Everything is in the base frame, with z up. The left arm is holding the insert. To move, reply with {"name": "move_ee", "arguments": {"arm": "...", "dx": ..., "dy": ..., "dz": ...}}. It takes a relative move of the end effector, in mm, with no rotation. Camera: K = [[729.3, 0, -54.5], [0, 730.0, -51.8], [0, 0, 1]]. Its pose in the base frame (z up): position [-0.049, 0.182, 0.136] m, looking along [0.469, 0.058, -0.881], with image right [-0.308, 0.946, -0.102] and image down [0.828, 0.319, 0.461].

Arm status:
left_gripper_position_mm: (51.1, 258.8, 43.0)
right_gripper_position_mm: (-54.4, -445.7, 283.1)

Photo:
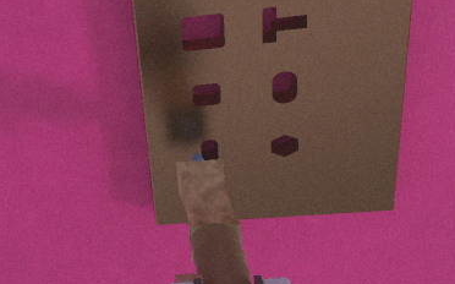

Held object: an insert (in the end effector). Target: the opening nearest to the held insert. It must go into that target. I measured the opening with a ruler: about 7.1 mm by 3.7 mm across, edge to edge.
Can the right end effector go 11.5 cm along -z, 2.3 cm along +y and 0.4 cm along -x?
{"name": "move_ee", "arguments": {"arm": "right", "dx": -4.0, "dy": 23.0, "dz": -115.0}}

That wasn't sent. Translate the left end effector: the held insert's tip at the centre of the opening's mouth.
{"name": "move_ee", "arguments": {"arm": "left", "dx": -0.7, "dy": 3.7, "dz": -3.2}}
